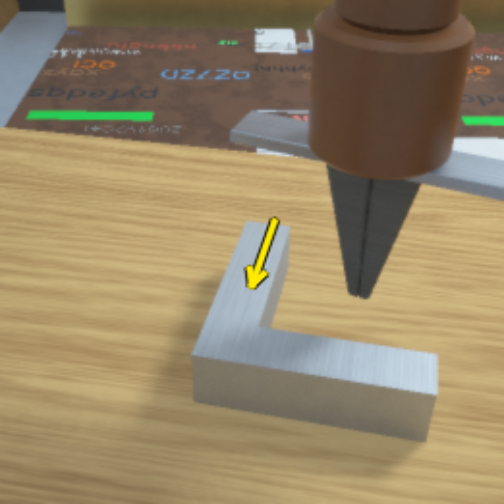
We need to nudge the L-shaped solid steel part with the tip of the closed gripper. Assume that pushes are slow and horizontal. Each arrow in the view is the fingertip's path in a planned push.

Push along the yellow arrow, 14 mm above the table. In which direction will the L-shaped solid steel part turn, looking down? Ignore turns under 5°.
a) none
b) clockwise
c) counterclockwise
c
